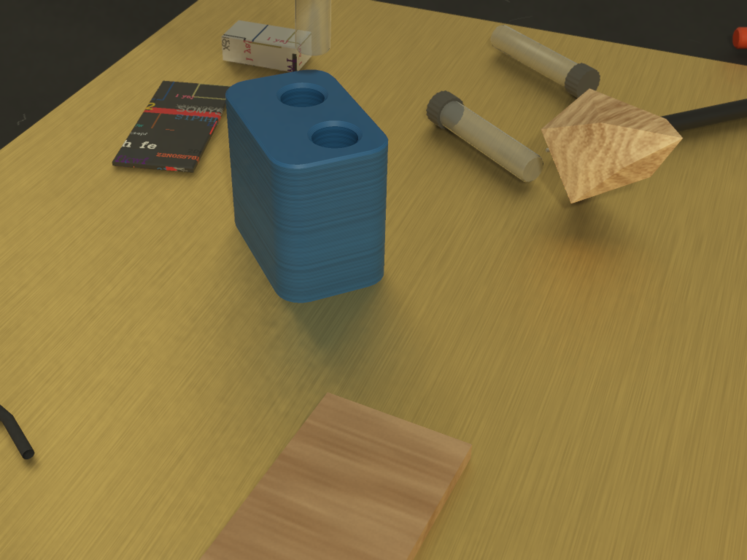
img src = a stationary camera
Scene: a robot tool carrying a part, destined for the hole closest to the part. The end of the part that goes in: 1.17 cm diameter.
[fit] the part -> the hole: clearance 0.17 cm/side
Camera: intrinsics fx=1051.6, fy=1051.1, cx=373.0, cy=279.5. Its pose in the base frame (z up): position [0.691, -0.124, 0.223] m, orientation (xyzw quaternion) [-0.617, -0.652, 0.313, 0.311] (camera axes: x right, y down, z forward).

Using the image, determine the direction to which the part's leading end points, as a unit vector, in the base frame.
[0.02, -0.02, -1.00]
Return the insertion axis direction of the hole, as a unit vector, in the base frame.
[0.00, 0.00, -1.00]
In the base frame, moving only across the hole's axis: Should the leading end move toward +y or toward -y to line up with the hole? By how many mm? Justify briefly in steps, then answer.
Move to the right ≈ -3.8 mm, along [-0.11, 0.99, 0.00]
Move away from the viewer ≈ 0.2 mm, along [-0.99, -0.11, 0.00]
y: -3.8 × 0.99 + 0.2 × -0.11 = -3.8 mm
Answer: 3.8 mm -y
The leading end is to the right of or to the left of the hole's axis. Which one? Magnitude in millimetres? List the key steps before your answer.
Leading end at (312, 48), hole at (302, 94)
Gap along the axis ≈ 16.8 mm
Pushed straight in, it lands at (313, 94)
Its miss has a component of 11.2 px to the right
Scale that way ≈ 2.95 px/mm
Offset = 11.2 / 2.95 = 3.8 mm
Answer: 3.8 mm right
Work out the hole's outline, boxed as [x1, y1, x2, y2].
[280, 84, 324, 105]
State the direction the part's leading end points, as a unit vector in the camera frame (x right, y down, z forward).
[-0.04, 0.80, 0.60]
